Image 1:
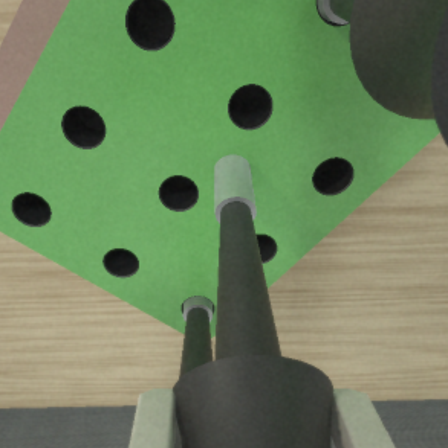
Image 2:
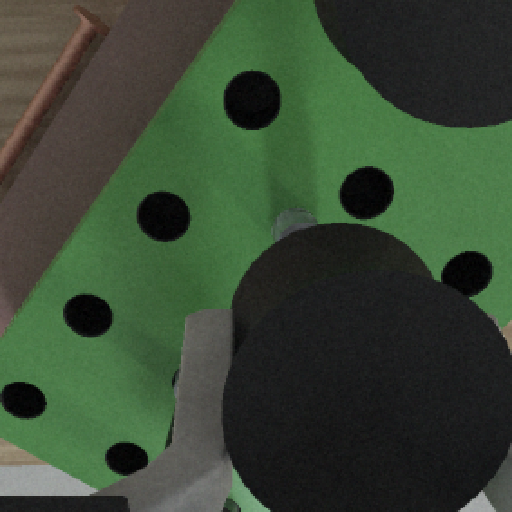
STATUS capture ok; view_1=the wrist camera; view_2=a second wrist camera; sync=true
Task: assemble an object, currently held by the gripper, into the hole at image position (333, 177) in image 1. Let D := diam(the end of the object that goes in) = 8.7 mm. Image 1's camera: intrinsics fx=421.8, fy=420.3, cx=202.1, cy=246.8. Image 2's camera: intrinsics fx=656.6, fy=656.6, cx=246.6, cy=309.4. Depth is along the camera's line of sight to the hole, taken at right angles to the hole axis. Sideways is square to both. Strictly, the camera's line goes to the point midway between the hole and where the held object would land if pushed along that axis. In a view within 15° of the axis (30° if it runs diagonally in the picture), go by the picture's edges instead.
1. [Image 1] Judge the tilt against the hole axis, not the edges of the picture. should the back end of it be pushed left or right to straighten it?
right
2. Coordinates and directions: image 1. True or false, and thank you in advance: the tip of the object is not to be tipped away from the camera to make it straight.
False
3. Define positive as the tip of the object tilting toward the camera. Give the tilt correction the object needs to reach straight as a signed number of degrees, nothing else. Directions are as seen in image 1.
-10
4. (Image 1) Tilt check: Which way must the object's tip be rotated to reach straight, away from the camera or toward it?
The tip must be rotated 10° away from the camera.
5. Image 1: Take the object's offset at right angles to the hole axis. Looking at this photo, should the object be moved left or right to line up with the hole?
It should be moved right.
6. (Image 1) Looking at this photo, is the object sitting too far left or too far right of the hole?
It's sitting too far left.
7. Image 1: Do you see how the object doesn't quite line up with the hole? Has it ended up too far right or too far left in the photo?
It's ended up too far left.
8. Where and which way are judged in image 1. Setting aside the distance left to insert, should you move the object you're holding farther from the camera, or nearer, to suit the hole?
Farther
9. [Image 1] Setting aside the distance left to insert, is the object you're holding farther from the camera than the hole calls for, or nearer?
Nearer
